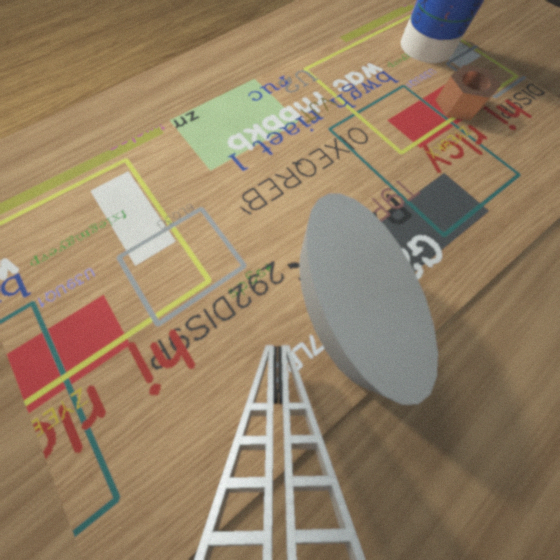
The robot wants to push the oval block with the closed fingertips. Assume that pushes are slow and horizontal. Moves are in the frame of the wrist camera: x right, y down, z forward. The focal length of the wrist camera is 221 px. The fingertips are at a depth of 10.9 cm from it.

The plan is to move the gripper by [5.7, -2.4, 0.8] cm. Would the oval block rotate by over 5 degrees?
Yes

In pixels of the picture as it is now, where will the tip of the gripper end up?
[386, 298]

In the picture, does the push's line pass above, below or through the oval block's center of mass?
Below it
